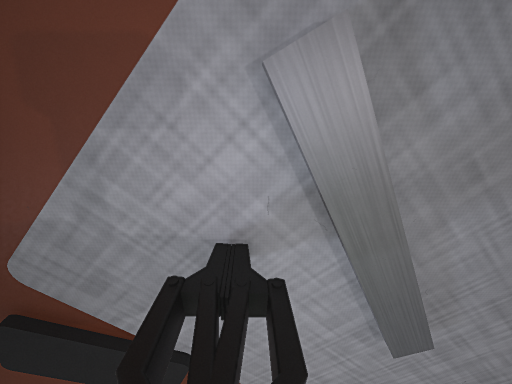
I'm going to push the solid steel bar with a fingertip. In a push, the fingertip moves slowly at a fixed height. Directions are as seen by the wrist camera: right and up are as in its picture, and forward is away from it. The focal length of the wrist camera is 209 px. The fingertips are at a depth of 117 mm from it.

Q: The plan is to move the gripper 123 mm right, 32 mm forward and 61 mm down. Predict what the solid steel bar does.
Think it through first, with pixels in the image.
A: The push goes from (232, 254) to (408, 326).
In the image, it goes mostly right.
The center of mass is at (374, 249).
The push's line passes below the center of mass.
Pushing right, below the center of mass, turns it counterclockwise.
Answer: It slides, and turns counterclockwise by about 15° (seen from above).

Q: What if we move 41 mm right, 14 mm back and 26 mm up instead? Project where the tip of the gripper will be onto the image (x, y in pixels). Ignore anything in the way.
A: (312, 211)

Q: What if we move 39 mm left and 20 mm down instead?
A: (162, 290)
